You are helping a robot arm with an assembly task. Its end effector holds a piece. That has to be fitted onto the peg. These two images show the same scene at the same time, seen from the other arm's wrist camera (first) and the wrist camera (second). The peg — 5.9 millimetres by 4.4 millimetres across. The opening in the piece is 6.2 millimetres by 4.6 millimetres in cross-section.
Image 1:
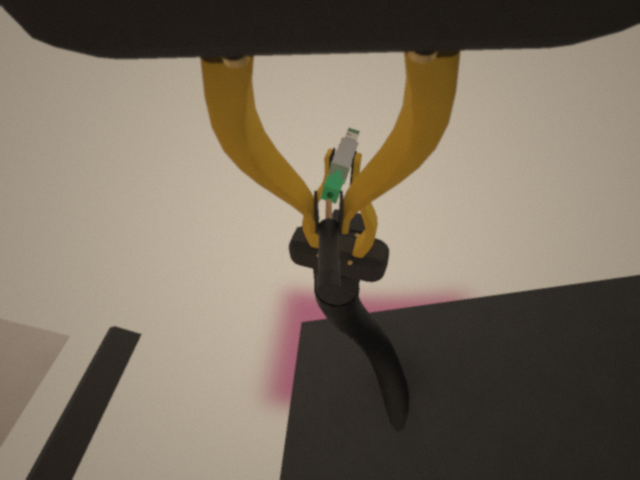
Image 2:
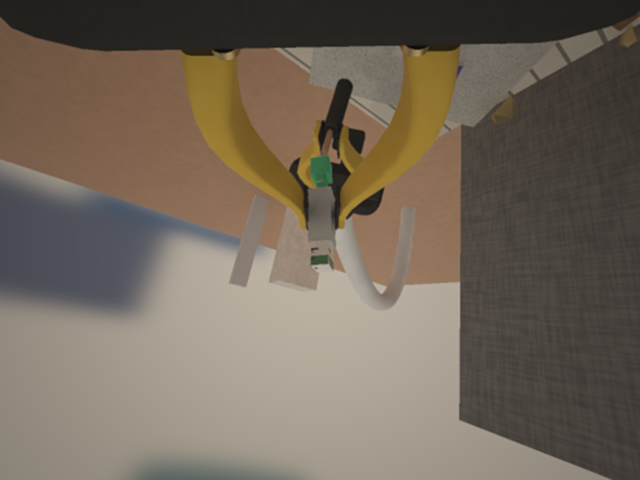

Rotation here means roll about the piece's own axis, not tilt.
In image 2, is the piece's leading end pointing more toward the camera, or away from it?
Away
